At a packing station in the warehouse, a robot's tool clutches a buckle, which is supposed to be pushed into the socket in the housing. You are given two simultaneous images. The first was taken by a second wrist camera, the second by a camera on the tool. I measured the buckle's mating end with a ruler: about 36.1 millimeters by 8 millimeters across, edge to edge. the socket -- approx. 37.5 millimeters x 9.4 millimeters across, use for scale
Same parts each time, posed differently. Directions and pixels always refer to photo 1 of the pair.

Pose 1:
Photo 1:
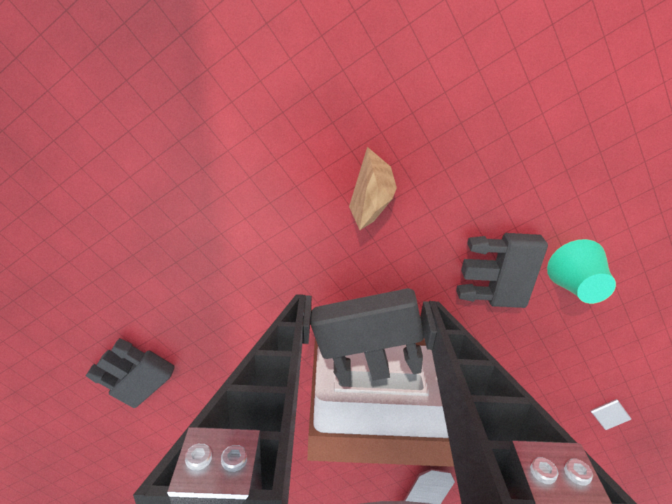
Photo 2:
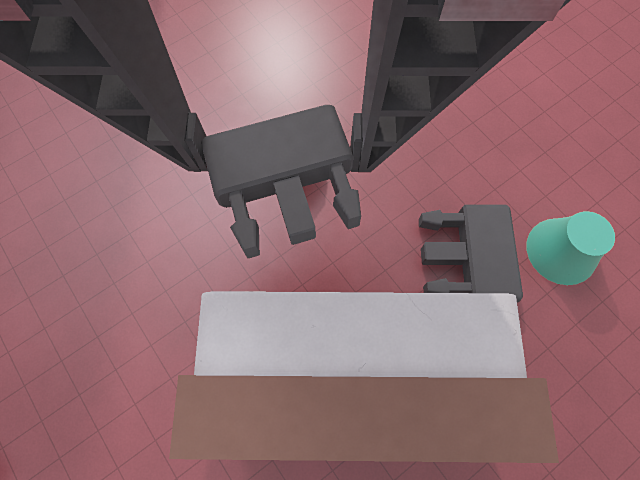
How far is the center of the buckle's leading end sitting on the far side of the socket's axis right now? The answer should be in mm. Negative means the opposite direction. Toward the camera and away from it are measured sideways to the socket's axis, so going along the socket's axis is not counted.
-9.5

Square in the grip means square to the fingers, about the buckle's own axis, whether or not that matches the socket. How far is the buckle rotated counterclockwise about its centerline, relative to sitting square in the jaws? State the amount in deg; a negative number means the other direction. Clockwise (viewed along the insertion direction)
0

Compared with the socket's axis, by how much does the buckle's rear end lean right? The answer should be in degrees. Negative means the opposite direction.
-17

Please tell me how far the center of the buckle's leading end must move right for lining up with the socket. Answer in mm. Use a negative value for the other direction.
0.4

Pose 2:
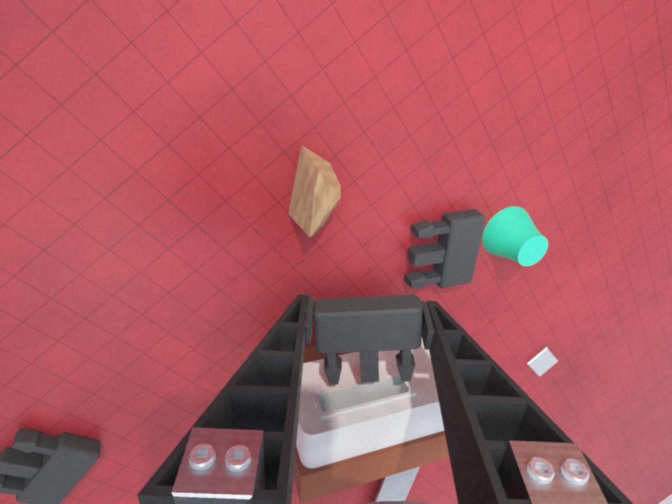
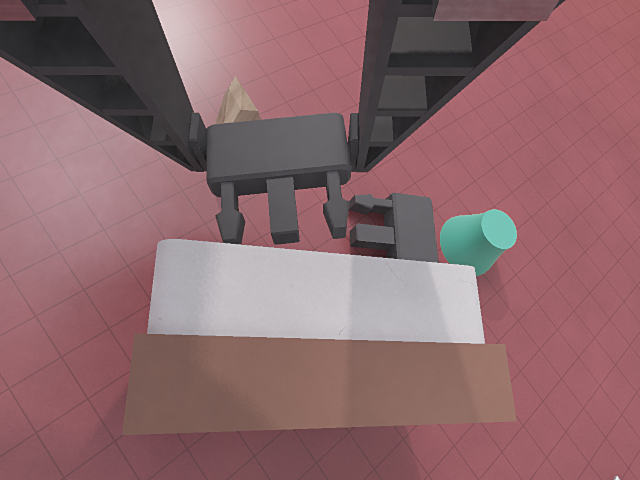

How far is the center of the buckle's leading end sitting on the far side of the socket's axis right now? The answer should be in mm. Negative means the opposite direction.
3.6

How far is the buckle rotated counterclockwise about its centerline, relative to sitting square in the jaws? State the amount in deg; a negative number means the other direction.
0

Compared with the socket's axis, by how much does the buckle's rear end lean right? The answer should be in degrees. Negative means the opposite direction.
-6

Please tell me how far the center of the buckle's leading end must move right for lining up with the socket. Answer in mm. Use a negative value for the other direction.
-1.5

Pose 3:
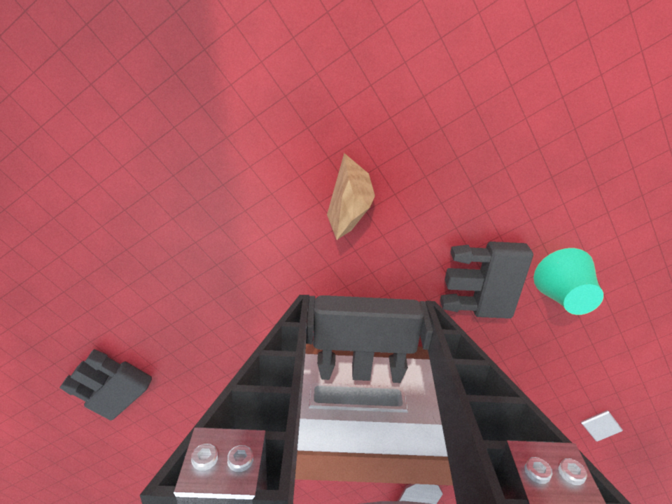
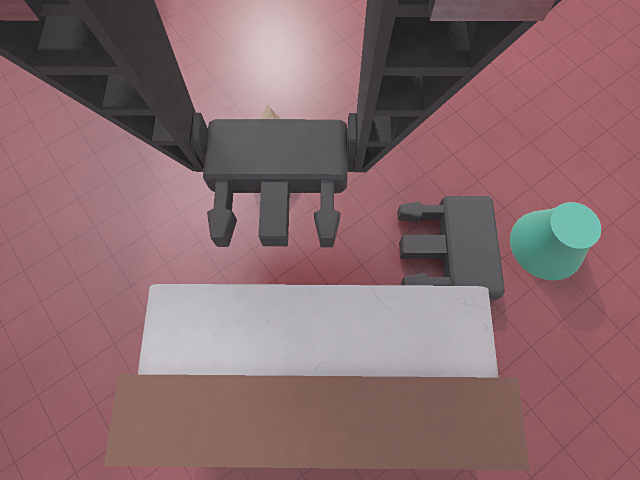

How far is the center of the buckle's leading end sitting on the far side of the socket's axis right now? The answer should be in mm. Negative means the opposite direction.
0.0

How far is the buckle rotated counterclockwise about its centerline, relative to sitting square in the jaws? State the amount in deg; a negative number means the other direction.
0

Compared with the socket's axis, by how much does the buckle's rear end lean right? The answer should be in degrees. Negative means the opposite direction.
0

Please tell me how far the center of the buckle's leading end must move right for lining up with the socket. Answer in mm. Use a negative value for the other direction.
0.0

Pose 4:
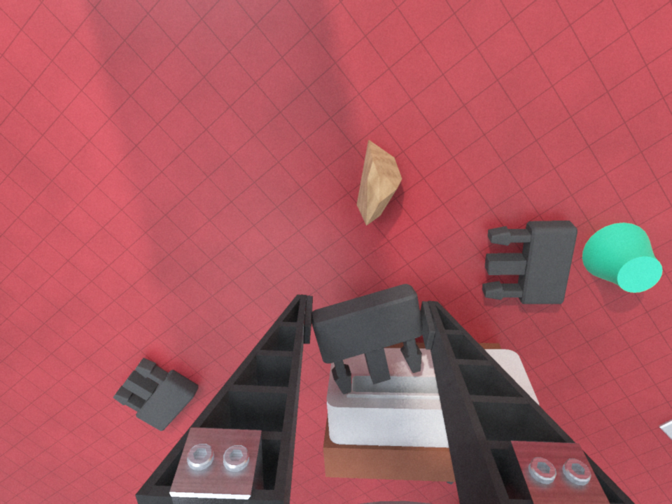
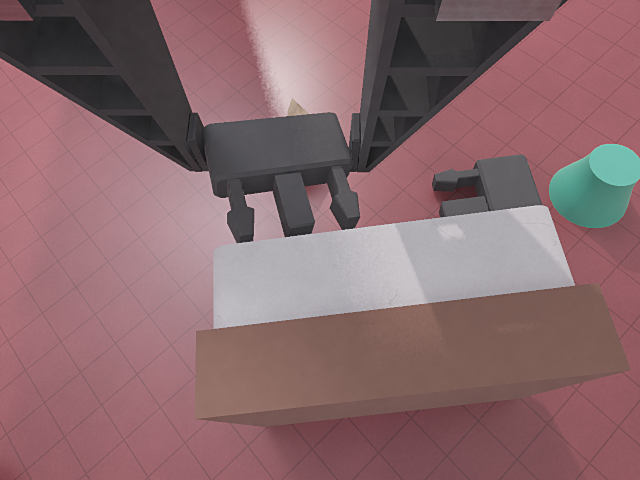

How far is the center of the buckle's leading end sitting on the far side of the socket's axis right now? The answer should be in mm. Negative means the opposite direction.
-0.8

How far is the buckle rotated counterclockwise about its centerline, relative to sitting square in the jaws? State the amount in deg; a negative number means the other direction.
10

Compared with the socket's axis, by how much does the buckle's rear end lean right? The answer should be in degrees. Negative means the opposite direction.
-10

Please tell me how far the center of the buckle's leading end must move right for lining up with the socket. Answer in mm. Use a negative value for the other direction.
7.3

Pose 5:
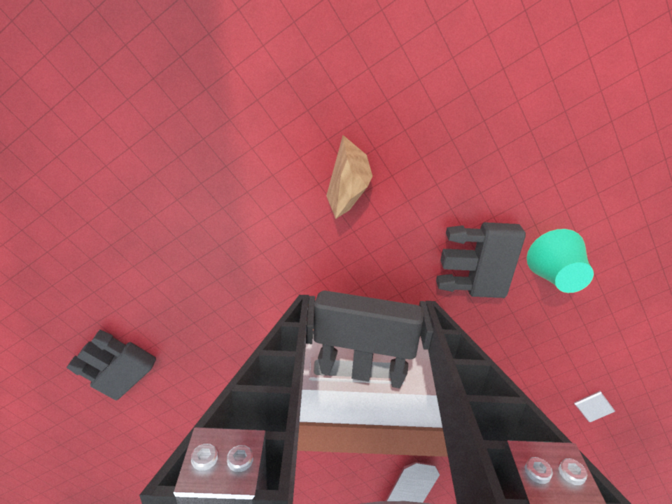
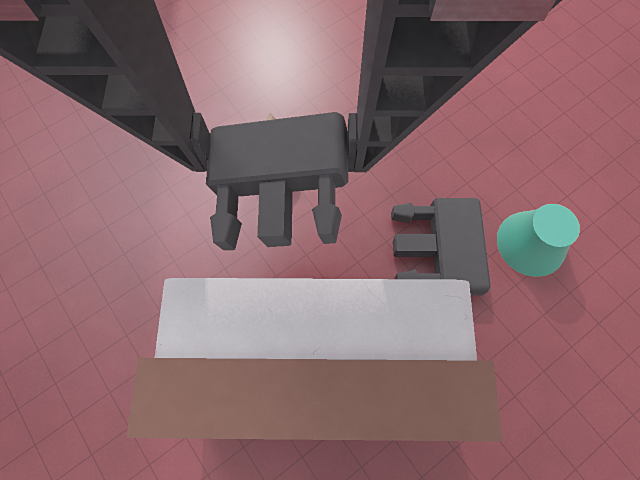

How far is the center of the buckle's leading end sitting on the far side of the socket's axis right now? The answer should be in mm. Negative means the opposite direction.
-11.0

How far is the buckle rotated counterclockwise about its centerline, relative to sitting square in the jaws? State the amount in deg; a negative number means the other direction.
-11

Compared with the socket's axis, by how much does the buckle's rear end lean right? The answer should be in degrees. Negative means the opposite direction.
-1

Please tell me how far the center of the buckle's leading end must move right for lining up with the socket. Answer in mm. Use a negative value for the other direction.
-2.5

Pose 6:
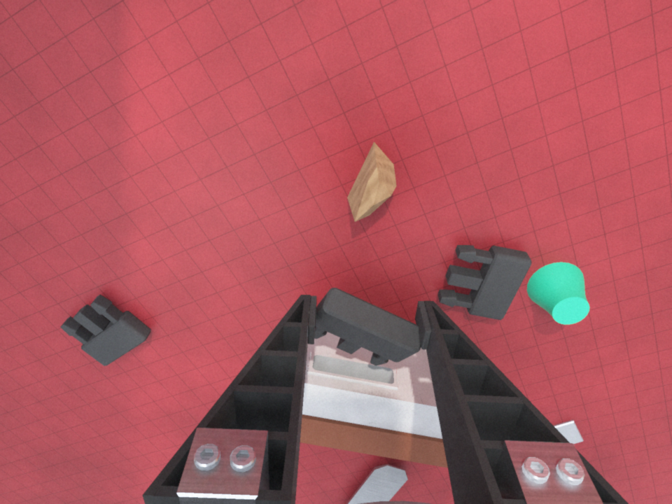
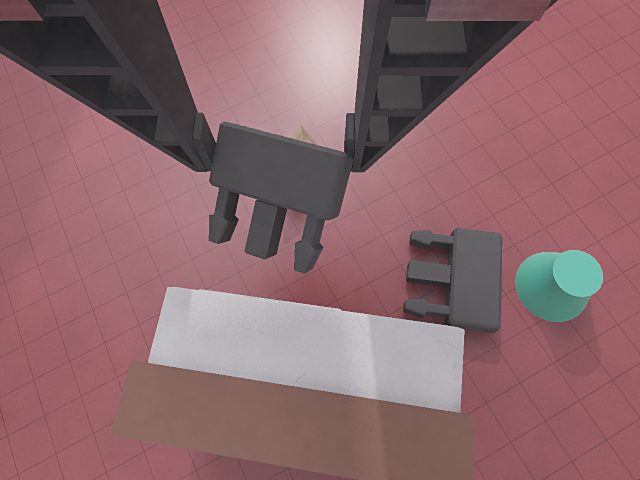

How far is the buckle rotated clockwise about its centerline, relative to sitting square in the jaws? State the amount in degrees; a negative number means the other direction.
18

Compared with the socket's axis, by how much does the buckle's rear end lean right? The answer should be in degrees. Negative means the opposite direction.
13

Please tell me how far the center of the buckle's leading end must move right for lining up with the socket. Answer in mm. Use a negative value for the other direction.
6.5
